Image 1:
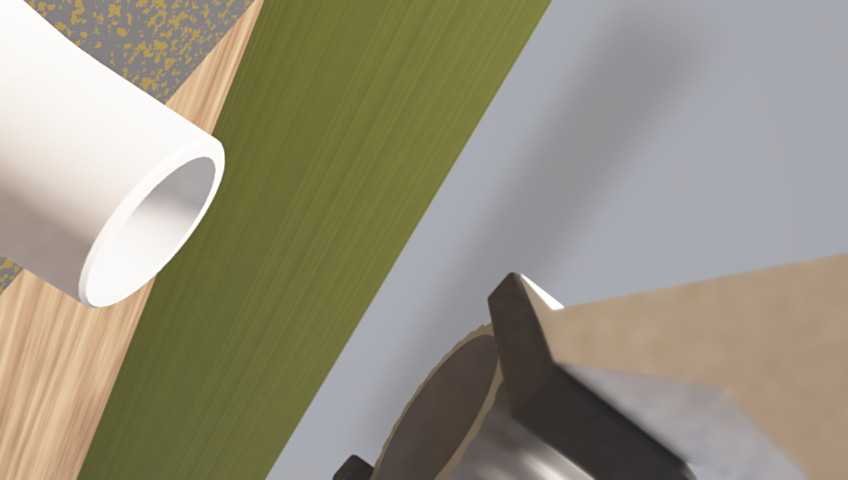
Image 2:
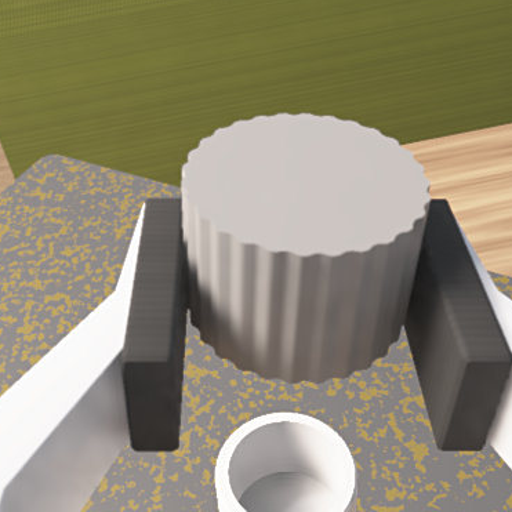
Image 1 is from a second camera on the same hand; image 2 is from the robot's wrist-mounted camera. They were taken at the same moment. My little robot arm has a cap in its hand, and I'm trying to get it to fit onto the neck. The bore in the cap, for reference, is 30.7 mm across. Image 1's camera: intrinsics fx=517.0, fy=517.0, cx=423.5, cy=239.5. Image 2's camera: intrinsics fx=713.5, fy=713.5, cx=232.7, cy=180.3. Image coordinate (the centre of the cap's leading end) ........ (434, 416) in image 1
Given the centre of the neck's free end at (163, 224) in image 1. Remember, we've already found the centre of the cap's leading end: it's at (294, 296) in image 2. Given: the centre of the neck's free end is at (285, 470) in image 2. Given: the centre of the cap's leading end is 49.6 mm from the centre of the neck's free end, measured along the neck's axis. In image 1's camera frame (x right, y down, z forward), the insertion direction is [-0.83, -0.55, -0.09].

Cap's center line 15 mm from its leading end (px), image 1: (509, 470)
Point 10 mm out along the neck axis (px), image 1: (222, 262)
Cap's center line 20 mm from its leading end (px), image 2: (302, 199)
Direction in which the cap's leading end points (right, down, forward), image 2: [-0.01, 0.82, 0.58]
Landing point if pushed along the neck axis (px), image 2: (297, 472)
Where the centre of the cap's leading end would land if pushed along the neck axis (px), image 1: (153, 239)

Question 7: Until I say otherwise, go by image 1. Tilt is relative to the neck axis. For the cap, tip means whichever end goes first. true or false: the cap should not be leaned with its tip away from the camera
false

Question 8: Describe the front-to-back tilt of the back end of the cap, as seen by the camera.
Leaning away from the camera

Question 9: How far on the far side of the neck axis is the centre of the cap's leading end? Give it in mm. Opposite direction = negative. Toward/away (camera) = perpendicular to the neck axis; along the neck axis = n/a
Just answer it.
0.6

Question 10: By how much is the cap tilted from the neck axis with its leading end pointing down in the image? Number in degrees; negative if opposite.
-4

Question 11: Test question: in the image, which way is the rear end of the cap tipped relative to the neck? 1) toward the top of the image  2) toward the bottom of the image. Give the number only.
2
